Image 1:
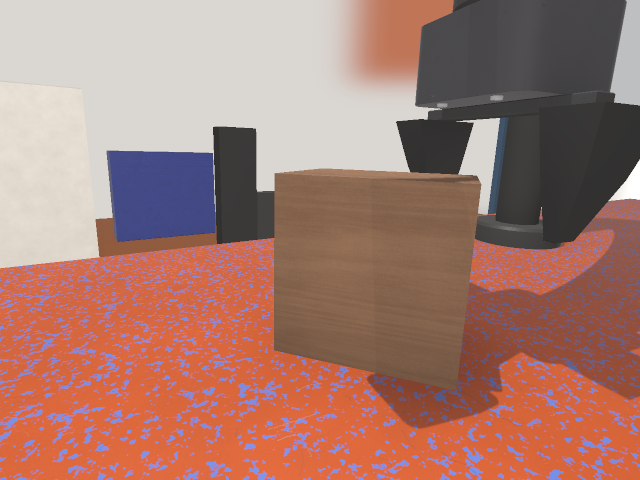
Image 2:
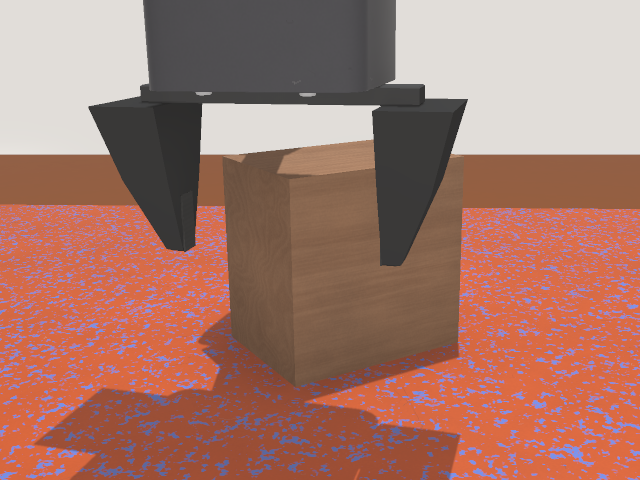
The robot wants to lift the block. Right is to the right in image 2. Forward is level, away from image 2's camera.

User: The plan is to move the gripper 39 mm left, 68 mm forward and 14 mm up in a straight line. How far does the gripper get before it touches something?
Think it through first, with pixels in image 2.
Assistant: Path of the gripper's tip: [283, 255] to [198, 180]
Height above the table: 56 mm to 69 mm
After 27 mm, a finger hits the block at [350, 171].
Answer: About 27 mm
